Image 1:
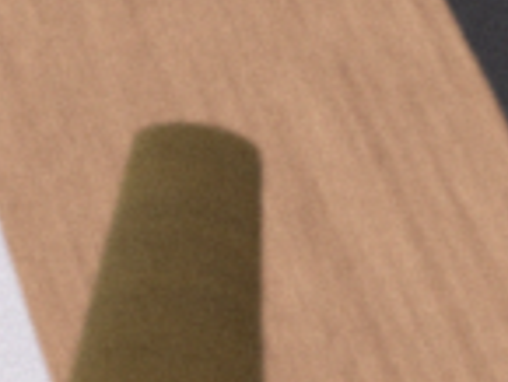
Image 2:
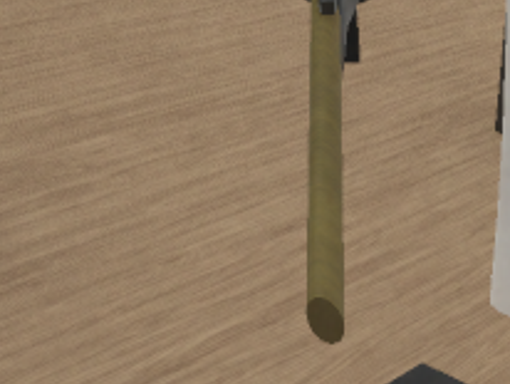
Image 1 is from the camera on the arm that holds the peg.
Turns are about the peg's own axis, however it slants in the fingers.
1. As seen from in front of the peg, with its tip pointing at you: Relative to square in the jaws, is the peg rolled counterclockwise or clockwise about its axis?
Counterclockwise

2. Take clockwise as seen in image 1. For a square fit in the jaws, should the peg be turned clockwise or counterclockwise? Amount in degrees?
7 degrees counterclockwise
